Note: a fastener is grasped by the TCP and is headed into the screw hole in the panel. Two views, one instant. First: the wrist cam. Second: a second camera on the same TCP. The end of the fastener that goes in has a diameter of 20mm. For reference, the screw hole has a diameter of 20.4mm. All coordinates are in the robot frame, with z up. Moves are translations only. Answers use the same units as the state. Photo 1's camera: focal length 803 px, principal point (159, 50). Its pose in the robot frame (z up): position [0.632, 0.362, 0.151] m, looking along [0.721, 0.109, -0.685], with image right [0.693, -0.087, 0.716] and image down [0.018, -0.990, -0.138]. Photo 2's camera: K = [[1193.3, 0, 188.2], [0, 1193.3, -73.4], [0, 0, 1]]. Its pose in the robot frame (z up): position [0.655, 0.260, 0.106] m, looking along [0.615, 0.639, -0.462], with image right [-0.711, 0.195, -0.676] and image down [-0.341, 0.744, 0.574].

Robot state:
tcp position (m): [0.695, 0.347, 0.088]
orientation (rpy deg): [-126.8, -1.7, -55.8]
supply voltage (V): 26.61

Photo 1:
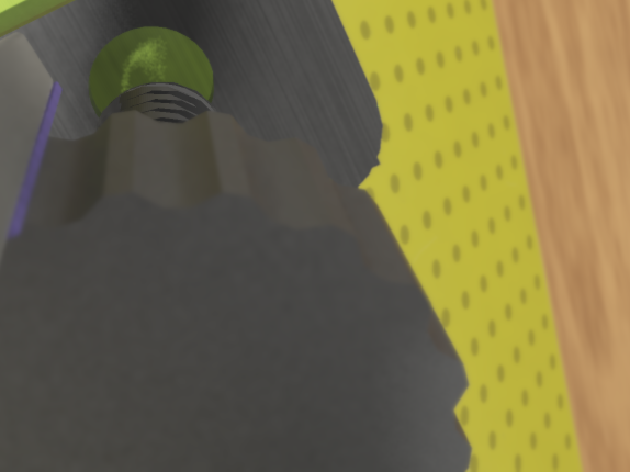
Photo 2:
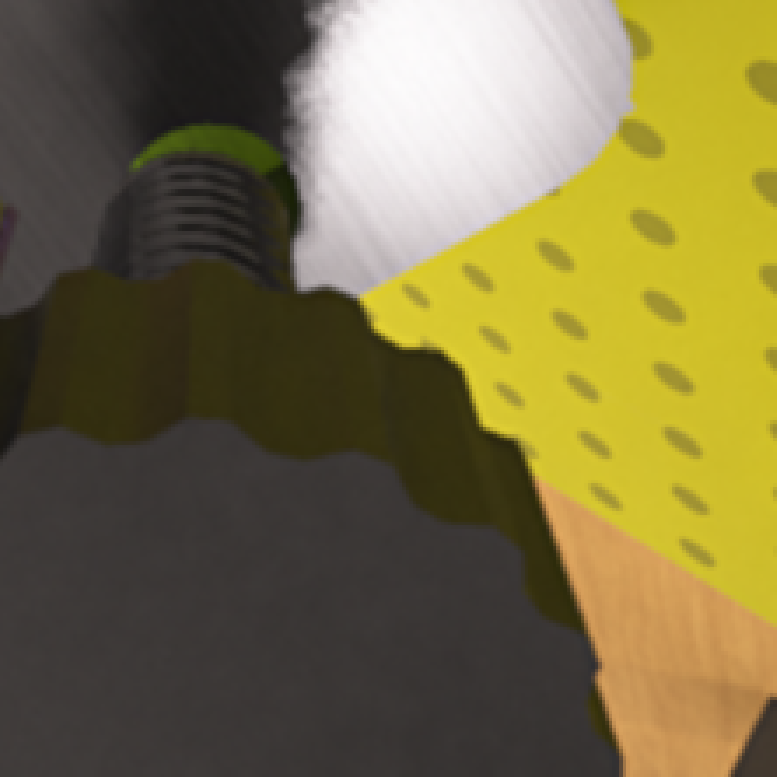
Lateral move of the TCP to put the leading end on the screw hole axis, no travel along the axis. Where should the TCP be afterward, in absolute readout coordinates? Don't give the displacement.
[0.693, 0.351, 0.089]
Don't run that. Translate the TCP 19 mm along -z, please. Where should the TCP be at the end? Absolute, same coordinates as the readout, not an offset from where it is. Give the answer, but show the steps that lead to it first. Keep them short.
Now at [0.695, 0.347, 0.088]
Move by [0.000, 0.000, -0.019]
x: 0.695 + 0.000 = 0.695
y: 0.347 + 0.000 = 0.347
z: 0.088 - 0.019 = 0.069
Answer: [0.695, 0.347, 0.069]
